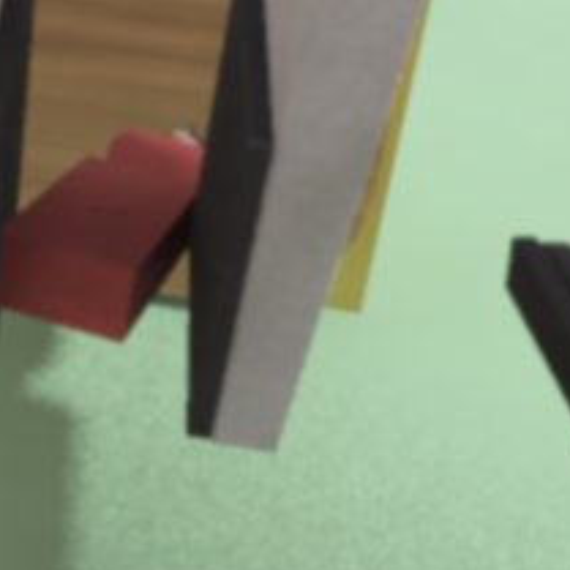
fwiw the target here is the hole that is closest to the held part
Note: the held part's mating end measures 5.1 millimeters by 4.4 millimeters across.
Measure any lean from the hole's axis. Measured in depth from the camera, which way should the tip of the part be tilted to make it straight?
Toward the camera
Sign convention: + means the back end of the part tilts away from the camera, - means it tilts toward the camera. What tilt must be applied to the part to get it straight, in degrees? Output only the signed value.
+19
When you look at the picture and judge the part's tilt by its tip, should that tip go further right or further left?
The tip should go further left.
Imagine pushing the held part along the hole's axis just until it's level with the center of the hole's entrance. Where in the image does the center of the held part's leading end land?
[184, 126]
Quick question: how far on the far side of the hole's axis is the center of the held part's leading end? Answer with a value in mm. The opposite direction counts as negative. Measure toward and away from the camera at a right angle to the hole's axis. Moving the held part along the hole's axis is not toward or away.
-3.1
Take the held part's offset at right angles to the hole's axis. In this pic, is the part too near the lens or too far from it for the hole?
Too near
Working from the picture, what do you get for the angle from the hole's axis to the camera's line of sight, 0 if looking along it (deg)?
34 degrees
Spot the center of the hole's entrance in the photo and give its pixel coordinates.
[182, 150]
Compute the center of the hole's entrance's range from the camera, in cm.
14.5 cm
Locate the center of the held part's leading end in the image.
[181, 153]
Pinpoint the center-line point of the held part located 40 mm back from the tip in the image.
[69, 275]
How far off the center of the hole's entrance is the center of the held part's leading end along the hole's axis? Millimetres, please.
5.2 mm
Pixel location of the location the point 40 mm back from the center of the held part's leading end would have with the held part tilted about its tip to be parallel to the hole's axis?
[144, 447]
